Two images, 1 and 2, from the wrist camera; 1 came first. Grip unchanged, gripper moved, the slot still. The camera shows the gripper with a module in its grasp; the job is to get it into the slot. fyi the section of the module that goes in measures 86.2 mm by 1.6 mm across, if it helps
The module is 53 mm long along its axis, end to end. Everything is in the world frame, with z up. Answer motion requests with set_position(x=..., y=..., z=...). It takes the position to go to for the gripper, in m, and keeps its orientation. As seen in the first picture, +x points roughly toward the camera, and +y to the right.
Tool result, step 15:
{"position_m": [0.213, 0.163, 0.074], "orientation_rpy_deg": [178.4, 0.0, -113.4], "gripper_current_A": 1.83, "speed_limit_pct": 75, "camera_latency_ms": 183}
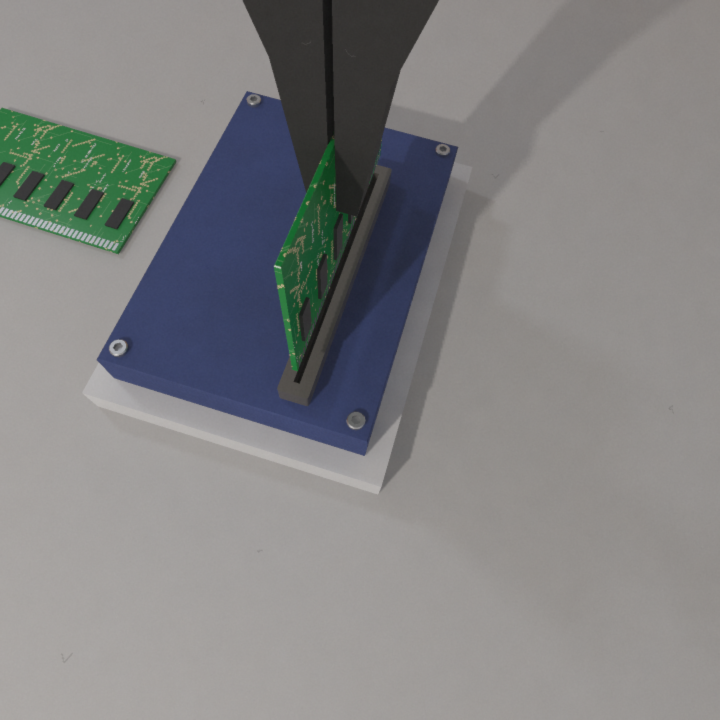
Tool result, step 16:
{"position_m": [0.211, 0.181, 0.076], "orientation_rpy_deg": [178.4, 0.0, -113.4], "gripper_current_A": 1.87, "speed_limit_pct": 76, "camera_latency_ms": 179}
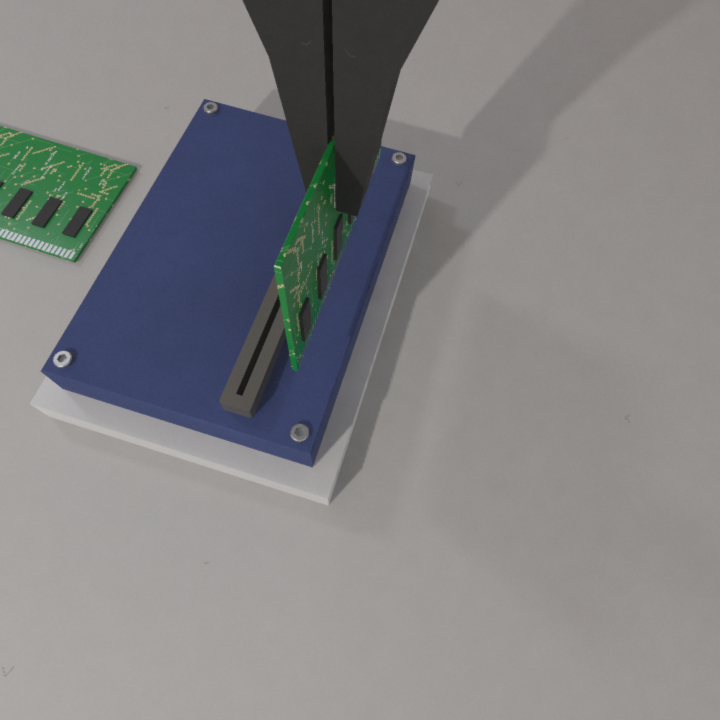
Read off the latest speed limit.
76%
